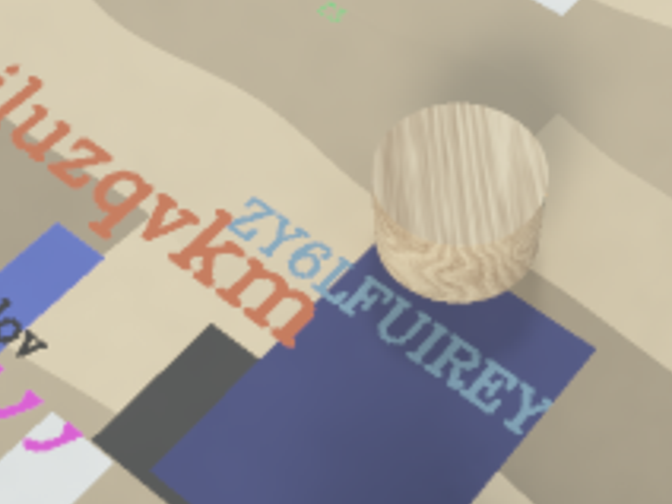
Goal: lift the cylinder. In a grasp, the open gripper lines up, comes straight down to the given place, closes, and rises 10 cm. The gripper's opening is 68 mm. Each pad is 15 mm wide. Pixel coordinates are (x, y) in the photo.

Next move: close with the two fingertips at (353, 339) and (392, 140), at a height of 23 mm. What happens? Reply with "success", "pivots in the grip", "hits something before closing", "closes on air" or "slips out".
hits something before closing
